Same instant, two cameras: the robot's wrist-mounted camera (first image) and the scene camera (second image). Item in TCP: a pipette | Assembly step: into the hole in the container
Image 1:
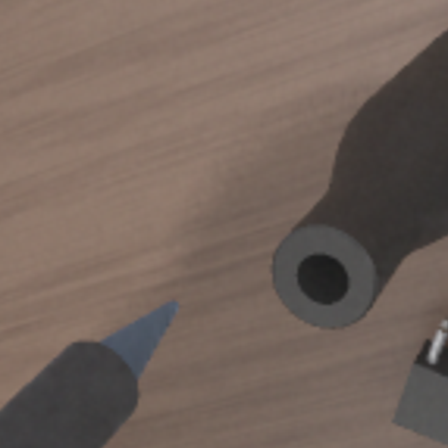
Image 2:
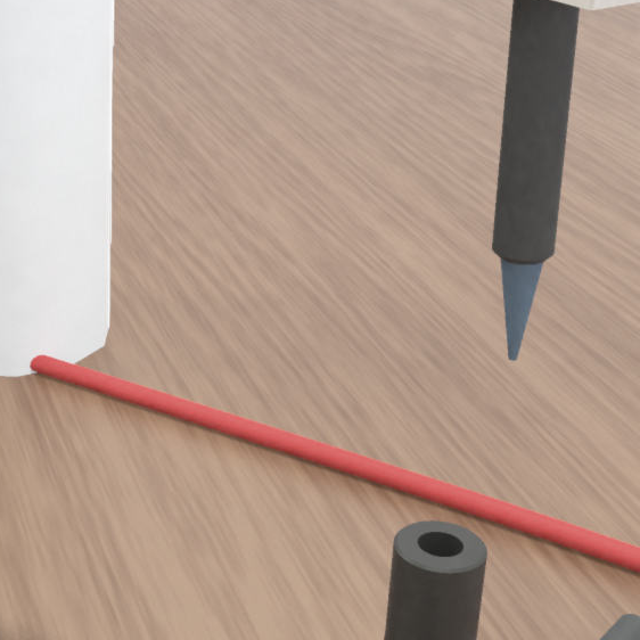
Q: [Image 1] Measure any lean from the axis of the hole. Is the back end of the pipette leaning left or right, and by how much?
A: Left, 2°
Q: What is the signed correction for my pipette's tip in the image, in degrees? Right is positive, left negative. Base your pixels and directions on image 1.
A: -2°
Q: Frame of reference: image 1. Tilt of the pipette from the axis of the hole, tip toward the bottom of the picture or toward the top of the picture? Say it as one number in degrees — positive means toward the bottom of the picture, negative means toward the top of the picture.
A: -1
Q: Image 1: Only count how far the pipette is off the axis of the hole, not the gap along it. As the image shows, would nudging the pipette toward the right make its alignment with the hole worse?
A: No
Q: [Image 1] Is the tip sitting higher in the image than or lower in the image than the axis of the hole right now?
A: higher
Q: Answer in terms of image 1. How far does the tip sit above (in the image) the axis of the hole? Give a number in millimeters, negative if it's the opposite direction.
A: 8.2
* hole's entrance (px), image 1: [322, 279]
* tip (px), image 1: [174, 305]
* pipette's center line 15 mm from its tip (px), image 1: [104, 375]
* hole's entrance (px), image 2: [440, 544]
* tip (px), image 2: [512, 358]
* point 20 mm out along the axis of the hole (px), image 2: [453, 422]
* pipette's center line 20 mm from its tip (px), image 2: [525, 224]
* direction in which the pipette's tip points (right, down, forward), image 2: [0.02, 0.92, 0.38]
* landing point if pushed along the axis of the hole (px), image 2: [491, 524]
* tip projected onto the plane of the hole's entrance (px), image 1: [267, 212]
